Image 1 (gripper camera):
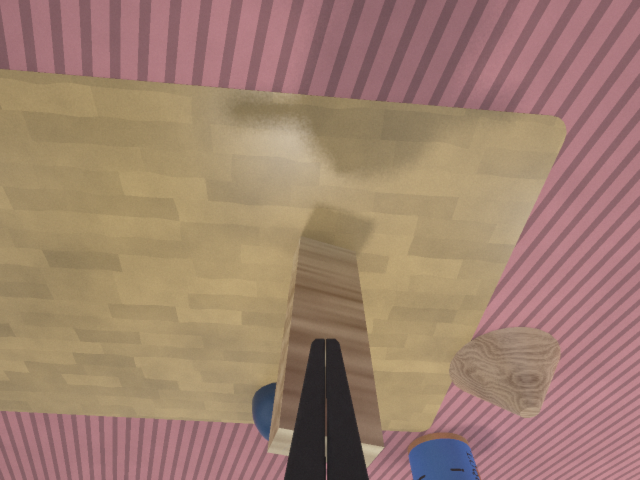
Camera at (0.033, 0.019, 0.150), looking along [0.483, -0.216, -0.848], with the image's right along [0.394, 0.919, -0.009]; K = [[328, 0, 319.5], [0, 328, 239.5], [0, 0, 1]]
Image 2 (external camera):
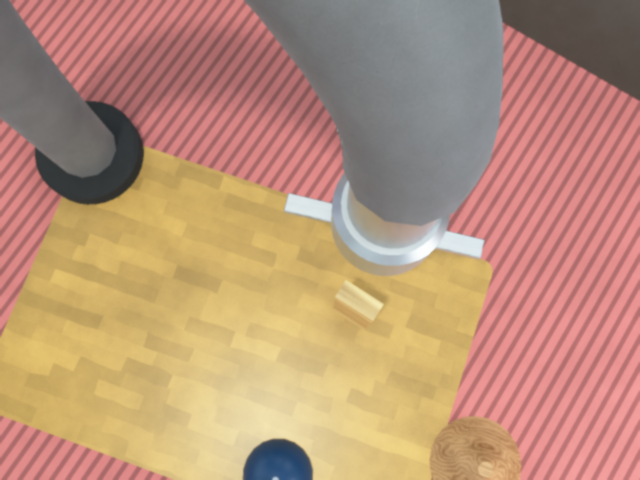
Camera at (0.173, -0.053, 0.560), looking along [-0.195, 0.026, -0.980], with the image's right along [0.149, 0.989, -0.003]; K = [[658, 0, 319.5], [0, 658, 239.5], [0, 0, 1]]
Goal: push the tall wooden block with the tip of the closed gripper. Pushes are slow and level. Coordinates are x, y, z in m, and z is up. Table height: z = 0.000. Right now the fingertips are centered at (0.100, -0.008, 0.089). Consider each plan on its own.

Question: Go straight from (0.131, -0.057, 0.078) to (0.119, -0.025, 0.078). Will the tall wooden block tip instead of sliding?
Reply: Yes

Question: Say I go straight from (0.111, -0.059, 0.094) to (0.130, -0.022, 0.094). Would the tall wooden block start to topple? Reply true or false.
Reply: true
